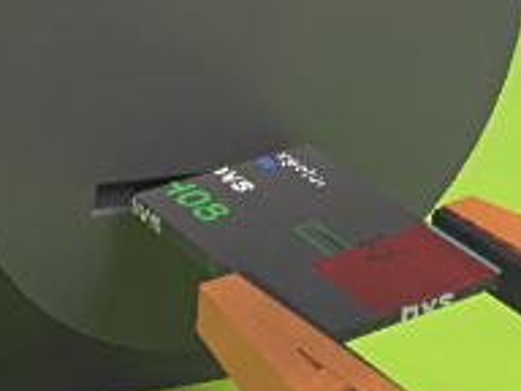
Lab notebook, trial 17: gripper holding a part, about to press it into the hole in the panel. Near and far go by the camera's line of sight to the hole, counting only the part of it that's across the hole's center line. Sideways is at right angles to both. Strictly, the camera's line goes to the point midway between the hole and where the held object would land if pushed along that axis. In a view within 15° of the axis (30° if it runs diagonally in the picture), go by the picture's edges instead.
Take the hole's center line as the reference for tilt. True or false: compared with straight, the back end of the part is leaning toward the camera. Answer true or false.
false
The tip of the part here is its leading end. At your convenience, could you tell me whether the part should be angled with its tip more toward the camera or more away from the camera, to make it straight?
Away
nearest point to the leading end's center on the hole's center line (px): (202, 196)
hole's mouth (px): (193, 189)
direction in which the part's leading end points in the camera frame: [-0.53, -0.42, 0.74]
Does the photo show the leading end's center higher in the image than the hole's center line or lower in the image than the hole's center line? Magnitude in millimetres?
3.1 mm higher
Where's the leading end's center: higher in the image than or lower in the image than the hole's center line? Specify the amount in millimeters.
3.1 mm higher
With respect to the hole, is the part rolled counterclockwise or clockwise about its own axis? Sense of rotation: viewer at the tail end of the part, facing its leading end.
counterclockwise
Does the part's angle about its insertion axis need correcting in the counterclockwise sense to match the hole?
No.
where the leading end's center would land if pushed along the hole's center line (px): (212, 169)
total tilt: 4°
